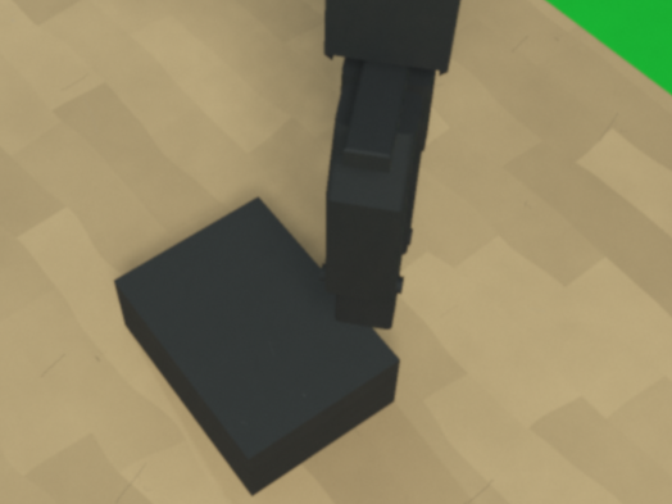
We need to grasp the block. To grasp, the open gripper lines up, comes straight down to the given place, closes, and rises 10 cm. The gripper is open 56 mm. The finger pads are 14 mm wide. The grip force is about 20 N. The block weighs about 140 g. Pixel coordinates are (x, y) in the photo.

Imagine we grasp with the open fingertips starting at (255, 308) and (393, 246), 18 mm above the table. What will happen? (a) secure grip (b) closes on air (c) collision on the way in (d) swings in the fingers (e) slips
c
